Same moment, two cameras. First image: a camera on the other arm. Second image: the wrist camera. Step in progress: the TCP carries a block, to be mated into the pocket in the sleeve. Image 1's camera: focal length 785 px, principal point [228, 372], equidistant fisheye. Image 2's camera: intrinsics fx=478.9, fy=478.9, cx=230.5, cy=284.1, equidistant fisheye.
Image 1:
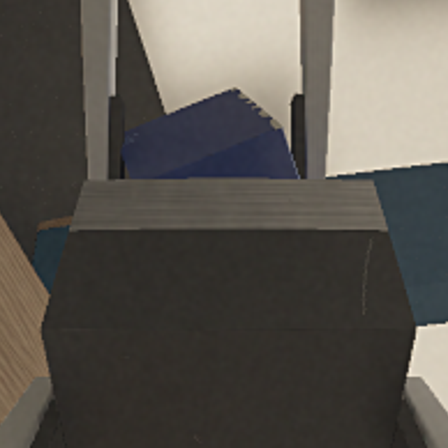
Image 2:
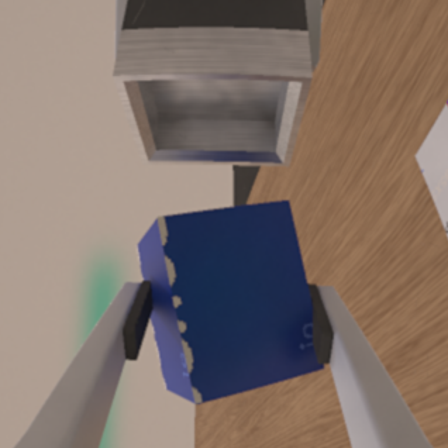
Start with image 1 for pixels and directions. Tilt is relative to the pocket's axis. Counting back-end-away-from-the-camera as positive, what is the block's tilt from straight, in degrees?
10 degrees
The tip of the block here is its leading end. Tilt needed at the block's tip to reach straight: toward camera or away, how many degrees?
Away, 10°
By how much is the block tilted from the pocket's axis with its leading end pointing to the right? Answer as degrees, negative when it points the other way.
13
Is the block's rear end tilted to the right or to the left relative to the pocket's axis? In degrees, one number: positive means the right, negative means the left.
-13
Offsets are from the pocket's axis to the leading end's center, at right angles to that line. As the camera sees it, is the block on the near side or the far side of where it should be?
the far side
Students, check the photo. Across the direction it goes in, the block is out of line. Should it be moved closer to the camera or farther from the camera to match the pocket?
Closer
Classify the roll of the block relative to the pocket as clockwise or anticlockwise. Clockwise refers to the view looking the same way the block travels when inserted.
clockwise
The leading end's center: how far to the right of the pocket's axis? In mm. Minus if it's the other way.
1
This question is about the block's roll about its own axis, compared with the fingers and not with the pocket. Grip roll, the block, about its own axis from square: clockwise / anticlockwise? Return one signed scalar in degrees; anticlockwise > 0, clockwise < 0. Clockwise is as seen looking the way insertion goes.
-19
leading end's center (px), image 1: [234, 223]
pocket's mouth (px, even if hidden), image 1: [228, 293]
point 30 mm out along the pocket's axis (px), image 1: [228, 186]
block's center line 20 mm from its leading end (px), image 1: [209, 184]
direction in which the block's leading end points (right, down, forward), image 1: [0.22, 0.52, -0.82]
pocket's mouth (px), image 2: [214, 126]
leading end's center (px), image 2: [206, 223]
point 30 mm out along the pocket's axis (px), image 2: [209, 263]
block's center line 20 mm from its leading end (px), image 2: [226, 322]
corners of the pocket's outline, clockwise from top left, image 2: [135, 86], [290, 88], [275, 159], [155, 157]
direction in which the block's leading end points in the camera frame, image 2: [-0.20, -0.98, 0.04]
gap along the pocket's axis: 21 mm
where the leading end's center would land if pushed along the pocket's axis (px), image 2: [209, 130]
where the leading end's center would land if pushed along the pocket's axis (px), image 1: [235, 304]
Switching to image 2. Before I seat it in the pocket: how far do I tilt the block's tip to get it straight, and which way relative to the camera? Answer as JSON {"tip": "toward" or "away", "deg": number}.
{"tip": "away", "deg": 10}
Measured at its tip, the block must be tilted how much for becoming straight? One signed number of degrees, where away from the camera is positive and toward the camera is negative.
+10°
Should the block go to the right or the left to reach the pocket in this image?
The right
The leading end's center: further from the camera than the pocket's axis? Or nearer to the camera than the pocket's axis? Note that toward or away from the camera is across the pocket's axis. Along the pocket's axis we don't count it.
further
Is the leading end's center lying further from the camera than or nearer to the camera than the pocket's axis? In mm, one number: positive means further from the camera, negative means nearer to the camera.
2
